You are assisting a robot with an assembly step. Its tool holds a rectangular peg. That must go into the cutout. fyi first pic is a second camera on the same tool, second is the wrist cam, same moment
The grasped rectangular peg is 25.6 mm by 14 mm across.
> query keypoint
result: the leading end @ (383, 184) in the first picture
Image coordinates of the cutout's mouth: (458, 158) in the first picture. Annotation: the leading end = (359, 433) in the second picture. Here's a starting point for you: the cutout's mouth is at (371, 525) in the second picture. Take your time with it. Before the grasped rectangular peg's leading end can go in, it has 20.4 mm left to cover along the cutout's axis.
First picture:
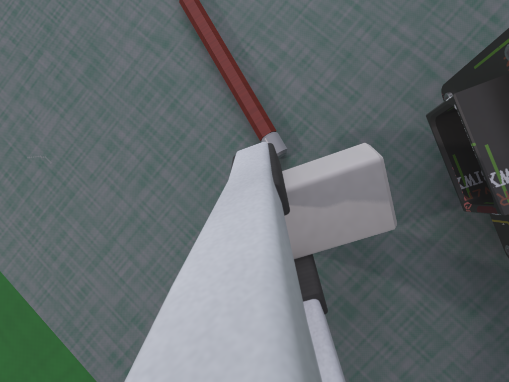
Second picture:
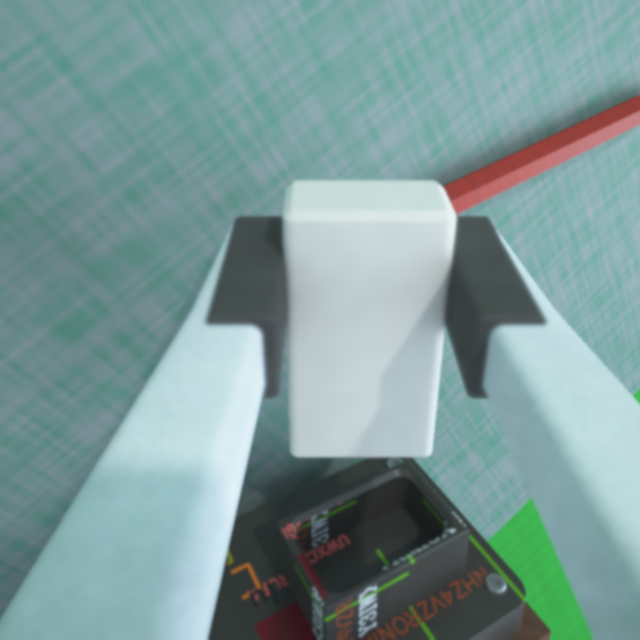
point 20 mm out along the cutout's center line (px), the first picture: (387, 183)
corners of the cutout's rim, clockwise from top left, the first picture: (430, 119), (452, 104), (494, 206), (464, 205)
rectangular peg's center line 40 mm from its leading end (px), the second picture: (365, 246)
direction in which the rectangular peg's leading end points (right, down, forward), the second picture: [0.00, 0.90, 0.43]
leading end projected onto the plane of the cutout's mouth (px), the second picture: (358, 508)
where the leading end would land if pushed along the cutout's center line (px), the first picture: (452, 161)
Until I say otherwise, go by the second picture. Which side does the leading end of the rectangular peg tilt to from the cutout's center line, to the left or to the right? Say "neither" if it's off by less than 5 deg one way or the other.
neither
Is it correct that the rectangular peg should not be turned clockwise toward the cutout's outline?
Yes
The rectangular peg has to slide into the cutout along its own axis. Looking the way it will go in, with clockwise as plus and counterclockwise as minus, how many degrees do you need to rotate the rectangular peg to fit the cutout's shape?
-29°
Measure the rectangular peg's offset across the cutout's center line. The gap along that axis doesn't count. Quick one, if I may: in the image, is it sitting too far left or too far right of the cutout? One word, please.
left
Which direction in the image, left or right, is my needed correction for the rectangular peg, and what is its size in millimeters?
Right, 3 mm
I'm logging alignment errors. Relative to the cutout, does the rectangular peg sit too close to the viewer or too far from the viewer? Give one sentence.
It sits too far from the viewer.
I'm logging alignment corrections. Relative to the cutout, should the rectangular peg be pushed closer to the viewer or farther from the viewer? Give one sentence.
It should be pushed closer to the viewer.
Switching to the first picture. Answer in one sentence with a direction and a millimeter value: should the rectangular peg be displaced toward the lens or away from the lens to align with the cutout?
It should be displaced 5 mm toward the lens.
